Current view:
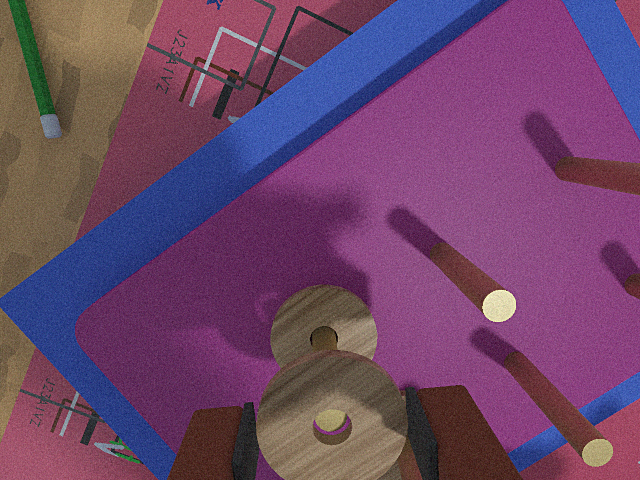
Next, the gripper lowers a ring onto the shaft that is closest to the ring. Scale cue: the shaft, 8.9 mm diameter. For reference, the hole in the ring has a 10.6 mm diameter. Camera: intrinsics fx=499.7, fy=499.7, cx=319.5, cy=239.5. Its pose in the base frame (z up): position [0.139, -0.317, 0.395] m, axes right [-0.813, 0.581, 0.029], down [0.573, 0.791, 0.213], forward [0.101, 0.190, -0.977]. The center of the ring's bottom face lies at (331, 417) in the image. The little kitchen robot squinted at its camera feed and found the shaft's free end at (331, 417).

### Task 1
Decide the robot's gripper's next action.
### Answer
It's lined up and straight, so slide it straight on.

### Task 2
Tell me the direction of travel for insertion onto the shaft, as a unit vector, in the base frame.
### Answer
[0.00, 0.00, -1.00]

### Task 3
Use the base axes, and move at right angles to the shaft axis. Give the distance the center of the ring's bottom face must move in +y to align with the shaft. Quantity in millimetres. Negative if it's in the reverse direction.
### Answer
-0.1

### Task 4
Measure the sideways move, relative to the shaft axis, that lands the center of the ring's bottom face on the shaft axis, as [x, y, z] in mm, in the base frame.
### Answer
[0.0, -0.1, 0.0]
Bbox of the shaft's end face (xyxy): [314, 402, 347, 431]
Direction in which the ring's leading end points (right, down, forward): [-0.03, -0.21, 0.98]

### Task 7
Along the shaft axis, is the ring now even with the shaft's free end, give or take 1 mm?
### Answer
Yes
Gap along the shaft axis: 0.2 mm
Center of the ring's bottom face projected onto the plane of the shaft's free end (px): (331, 417)
